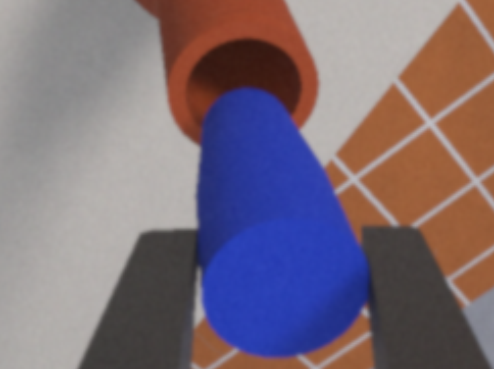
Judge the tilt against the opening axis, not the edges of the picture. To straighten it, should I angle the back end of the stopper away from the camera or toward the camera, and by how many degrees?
Away from the camera, 6 degrees
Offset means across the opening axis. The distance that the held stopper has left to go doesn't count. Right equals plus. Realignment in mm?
1 mm
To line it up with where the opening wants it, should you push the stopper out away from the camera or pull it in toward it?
Pull in
